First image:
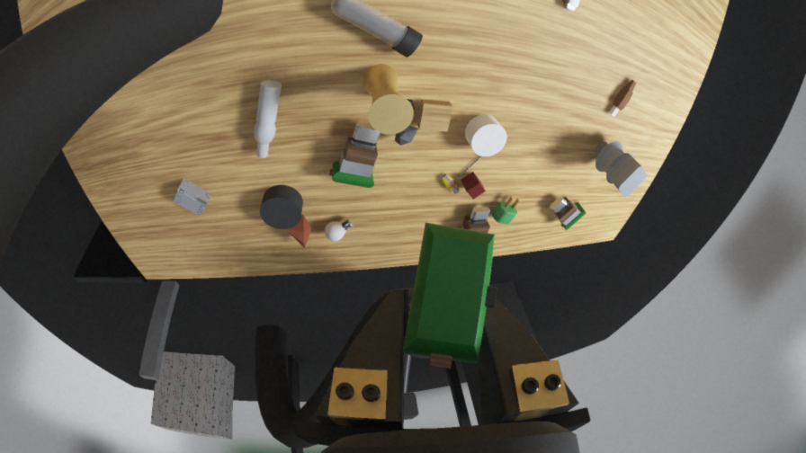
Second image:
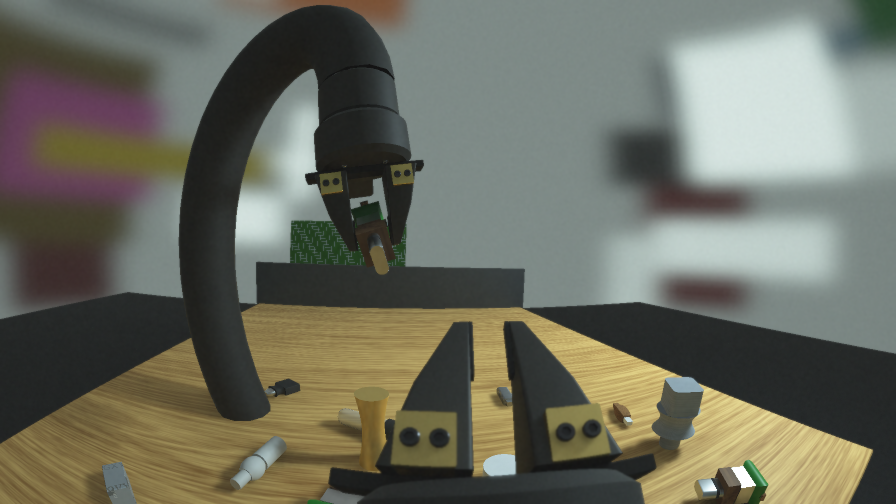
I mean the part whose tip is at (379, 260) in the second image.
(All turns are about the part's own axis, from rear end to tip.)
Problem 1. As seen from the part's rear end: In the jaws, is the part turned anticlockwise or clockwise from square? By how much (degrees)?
10° clockwise
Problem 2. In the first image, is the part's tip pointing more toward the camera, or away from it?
Away
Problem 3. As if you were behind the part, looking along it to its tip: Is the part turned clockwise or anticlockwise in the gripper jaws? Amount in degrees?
10° clockwise
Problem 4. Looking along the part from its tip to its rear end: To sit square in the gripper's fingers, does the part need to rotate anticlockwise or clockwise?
Clockwise
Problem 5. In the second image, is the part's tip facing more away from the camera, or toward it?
Toward
